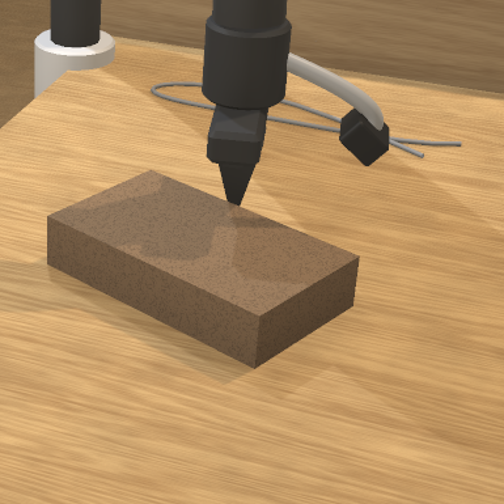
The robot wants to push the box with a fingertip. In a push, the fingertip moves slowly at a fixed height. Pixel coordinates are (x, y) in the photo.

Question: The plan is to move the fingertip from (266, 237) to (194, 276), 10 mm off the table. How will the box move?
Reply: It slides along with almost no turn.
